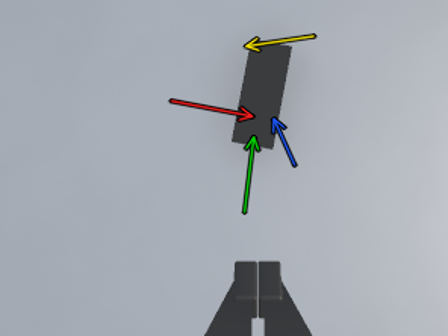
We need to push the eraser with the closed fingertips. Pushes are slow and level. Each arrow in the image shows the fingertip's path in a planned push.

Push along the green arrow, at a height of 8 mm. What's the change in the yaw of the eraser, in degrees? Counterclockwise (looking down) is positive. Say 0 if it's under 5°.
0
